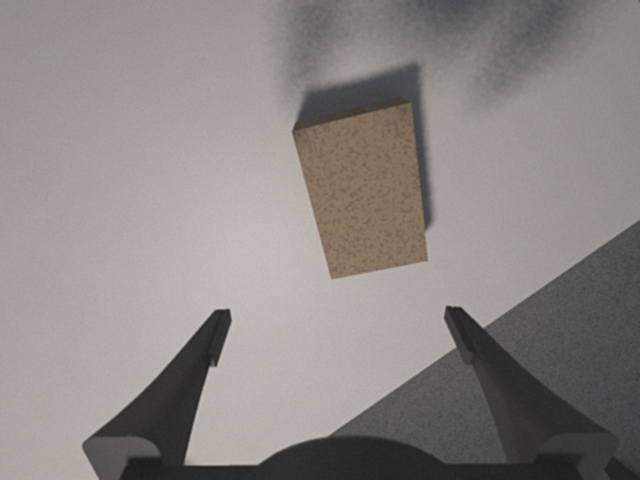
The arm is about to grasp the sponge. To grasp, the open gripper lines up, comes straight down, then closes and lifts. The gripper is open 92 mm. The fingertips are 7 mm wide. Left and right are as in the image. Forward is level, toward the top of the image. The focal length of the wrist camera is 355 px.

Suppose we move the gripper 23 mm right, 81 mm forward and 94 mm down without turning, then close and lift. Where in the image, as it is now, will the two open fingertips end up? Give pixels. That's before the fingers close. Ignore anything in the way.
[292, 91] and [456, 88]

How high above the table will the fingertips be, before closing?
21 mm

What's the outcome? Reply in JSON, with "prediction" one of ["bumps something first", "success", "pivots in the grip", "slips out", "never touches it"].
{"prediction": "never touches it"}

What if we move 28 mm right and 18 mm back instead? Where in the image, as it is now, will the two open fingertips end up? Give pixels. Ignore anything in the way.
[296, 345] and [498, 342]

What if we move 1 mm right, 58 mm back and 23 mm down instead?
[254, 367] and [416, 365]

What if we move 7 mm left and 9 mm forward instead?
[212, 297] and [430, 294]

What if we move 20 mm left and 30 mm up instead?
[157, 368] and [413, 366]
